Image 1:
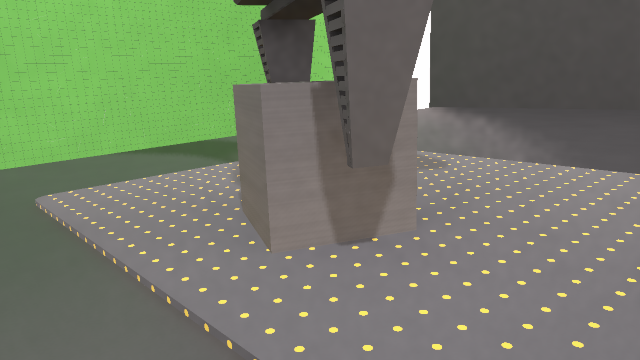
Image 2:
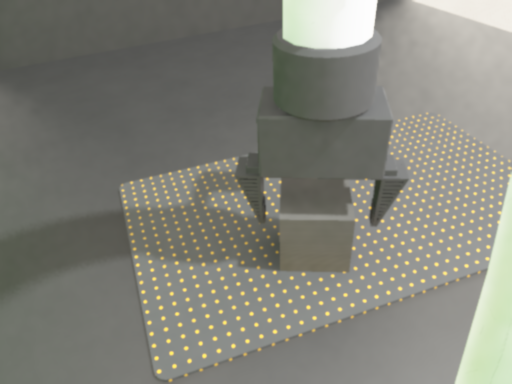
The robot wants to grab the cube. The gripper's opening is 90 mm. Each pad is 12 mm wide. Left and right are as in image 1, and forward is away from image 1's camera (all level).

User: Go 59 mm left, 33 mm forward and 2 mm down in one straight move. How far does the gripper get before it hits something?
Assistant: About 25 mm
